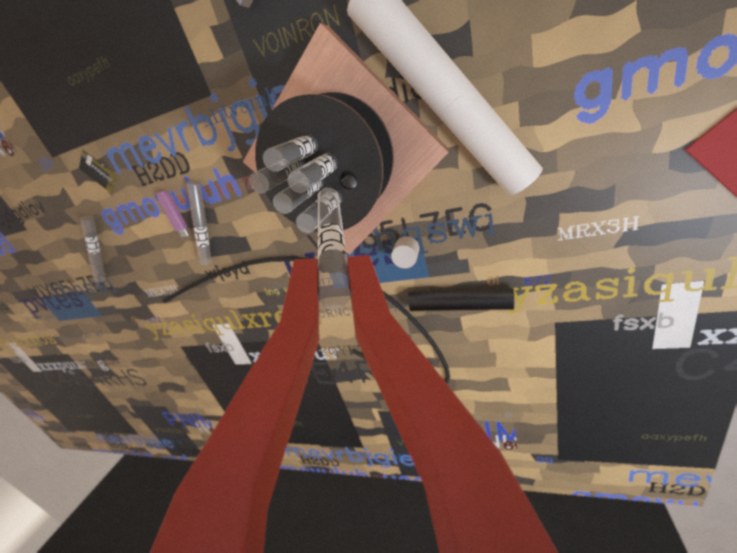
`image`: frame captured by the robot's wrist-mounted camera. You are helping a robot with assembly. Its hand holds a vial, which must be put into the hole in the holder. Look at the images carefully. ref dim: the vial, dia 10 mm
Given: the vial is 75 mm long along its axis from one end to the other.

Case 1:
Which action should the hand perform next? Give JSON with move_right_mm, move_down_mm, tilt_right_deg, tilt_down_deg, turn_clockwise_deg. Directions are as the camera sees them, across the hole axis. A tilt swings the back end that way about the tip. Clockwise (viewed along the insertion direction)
{"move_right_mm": 0.1, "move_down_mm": 0.3, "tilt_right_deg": -21, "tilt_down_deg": -6, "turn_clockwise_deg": 0}
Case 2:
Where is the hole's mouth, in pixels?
(347, 180)
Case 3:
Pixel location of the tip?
(328, 196)
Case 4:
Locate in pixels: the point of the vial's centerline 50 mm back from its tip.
(331, 252)
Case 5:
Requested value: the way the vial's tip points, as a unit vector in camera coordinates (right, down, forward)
[-0.12, -0.59, 0.80]
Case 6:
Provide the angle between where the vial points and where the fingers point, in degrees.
0°
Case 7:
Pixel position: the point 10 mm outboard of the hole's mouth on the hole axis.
(342, 185)
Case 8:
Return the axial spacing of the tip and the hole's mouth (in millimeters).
32.3 mm
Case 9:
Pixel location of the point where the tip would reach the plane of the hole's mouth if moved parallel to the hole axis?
(347, 179)
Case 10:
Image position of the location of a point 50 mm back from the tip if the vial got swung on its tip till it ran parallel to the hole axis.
(280, 238)
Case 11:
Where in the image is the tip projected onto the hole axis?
(328, 197)
